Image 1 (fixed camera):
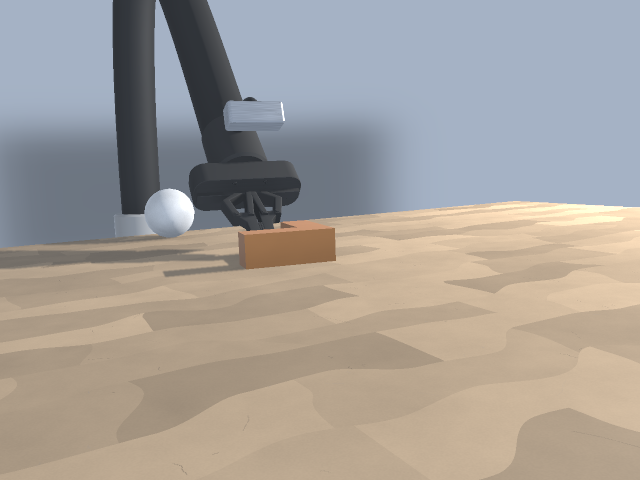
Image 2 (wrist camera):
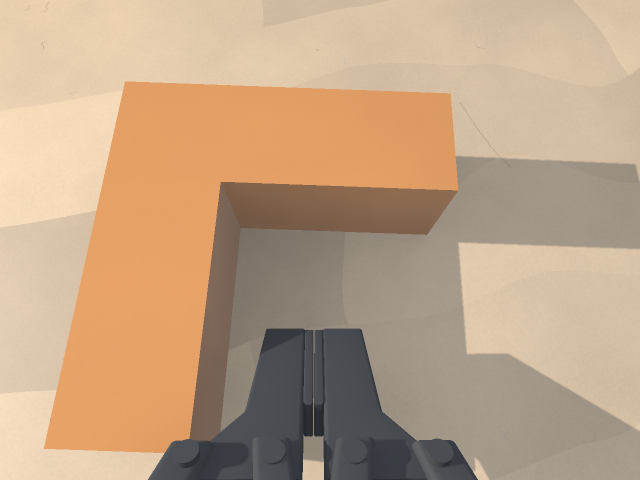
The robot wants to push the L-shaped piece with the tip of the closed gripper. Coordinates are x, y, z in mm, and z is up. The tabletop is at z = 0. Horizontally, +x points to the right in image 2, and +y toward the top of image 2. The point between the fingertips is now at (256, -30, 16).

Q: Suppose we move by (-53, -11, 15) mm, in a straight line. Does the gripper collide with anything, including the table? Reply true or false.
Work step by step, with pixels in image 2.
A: Path of the gripper's tip: (313, 345) to (60, 392)
Height above the table: 16 mm to 31 mm
After 9 mm, a finger hits the L-shaped piece at (187, 453).
Answer: true

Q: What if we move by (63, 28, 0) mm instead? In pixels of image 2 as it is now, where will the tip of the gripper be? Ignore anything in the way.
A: (542, 242)
